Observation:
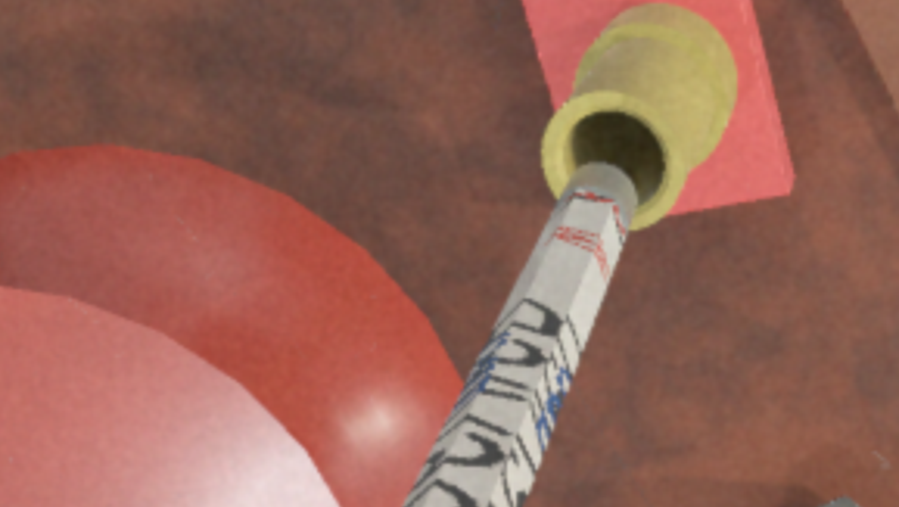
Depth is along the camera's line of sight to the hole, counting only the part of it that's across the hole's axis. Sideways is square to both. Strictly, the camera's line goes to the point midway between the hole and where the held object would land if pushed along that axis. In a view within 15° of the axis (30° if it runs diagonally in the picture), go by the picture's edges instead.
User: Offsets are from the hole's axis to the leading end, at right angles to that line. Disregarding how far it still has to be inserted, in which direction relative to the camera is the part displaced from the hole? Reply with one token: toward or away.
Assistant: away

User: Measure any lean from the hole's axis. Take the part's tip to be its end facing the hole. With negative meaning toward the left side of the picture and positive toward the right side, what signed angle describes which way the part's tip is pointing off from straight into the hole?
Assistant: -2°

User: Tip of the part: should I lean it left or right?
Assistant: Right.

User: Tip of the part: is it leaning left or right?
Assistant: Left.
